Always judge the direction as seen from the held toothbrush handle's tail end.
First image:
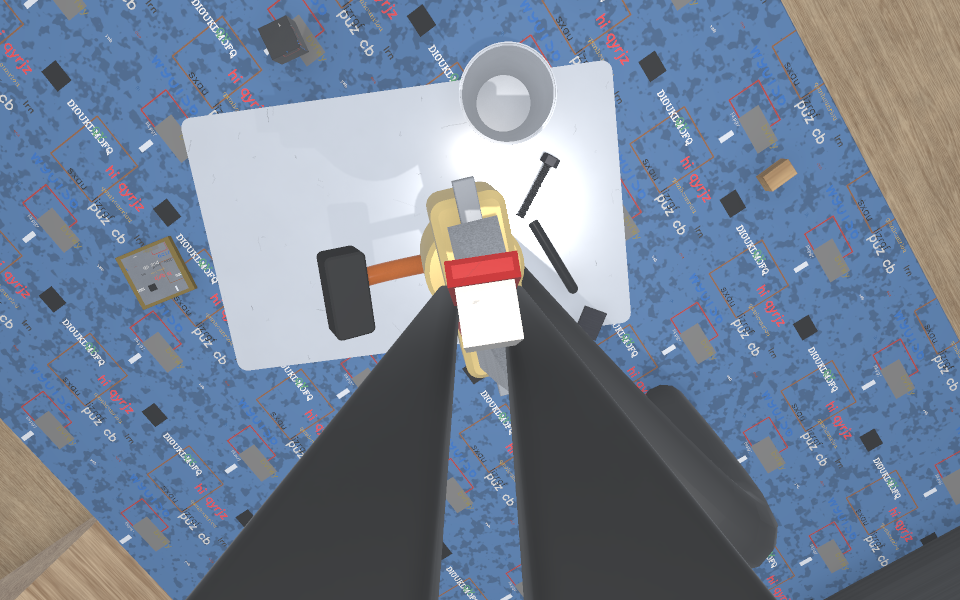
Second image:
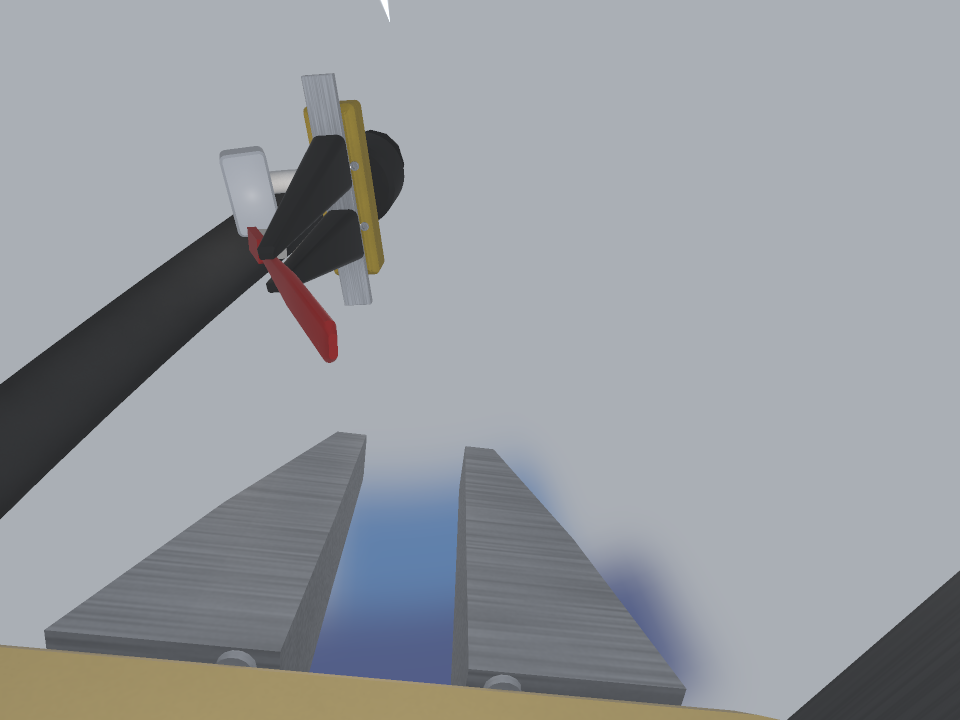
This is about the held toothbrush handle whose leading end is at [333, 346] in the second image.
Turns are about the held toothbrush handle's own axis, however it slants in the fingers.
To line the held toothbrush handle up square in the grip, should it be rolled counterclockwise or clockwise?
Clockwise

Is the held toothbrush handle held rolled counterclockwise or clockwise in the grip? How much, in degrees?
Counterclockwise, 9°
